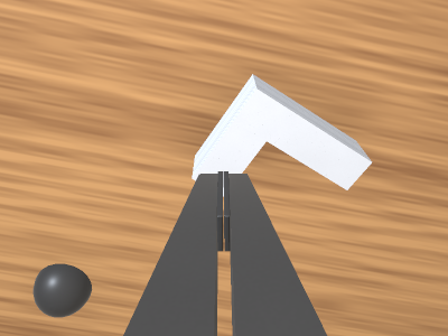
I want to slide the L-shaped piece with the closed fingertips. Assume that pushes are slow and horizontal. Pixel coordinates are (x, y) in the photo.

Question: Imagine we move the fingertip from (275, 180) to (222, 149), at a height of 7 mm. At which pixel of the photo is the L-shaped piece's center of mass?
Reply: (274, 137)

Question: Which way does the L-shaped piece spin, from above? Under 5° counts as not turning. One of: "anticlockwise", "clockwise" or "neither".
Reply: clockwise
